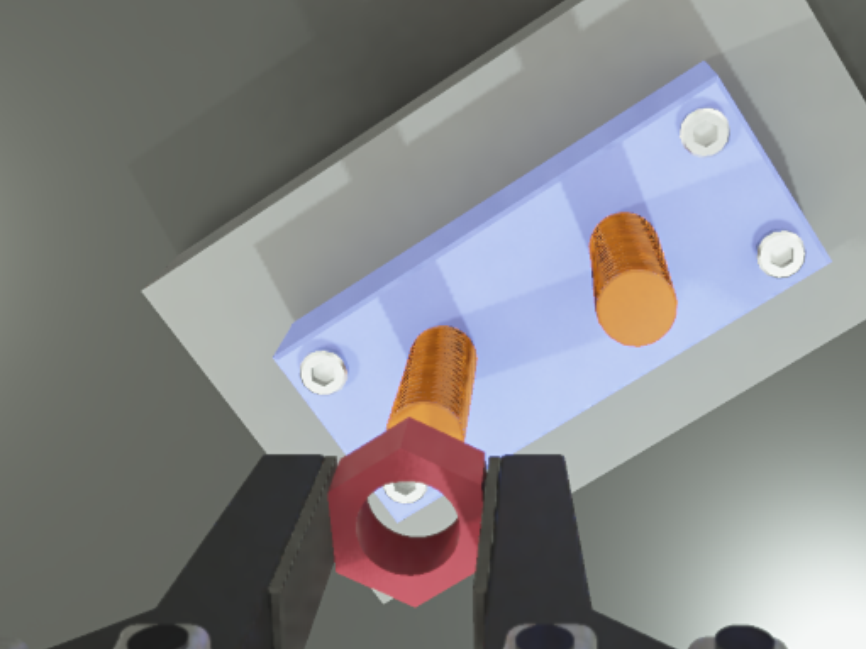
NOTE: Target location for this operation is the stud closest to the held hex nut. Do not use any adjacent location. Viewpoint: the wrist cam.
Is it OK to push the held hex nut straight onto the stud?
Yes. It's lined up and straight, so push it straight on.
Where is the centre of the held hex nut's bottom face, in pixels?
(416, 492)
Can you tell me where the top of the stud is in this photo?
(424, 438)
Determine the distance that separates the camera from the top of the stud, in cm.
15.8 cm
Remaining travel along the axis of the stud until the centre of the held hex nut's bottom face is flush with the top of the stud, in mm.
14.1 mm
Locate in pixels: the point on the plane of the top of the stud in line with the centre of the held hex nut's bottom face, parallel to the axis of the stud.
(428, 439)
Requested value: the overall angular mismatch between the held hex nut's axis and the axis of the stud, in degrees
0
